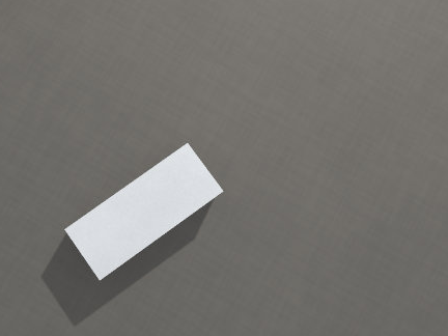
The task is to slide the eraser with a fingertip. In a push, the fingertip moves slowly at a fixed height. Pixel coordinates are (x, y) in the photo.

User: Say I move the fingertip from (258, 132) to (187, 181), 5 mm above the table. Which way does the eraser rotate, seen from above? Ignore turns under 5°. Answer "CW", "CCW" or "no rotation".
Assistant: no rotation
